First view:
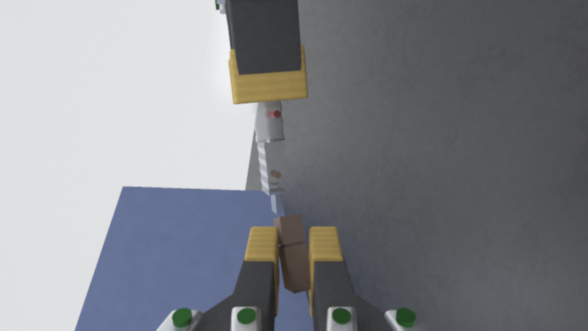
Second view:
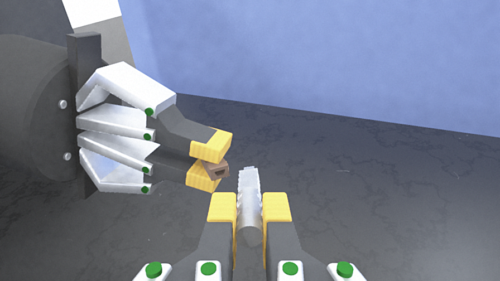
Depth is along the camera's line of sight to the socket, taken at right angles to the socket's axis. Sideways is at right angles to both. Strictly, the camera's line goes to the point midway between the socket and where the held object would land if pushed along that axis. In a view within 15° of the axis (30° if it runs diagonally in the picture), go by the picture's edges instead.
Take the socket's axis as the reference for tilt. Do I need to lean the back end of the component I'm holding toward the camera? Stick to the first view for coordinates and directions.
No.

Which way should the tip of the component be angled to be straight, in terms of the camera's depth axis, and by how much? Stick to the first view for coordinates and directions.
Toward the camera, 22°

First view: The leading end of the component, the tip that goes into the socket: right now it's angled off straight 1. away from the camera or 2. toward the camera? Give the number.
1

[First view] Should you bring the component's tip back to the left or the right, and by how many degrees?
The right, 4°

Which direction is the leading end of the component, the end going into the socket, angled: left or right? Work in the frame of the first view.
left

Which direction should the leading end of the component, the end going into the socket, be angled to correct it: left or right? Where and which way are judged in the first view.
right

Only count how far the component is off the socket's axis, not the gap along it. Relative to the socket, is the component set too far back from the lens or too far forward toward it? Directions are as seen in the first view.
Too far back from the lens, 15.6 mm.

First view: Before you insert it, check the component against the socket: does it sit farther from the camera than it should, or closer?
Farther

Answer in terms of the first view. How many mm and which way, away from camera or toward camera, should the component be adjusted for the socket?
15.6 mm toward the camera.

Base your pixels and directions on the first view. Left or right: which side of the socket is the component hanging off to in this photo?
left

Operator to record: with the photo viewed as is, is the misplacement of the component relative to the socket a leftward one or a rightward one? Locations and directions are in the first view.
Leftward
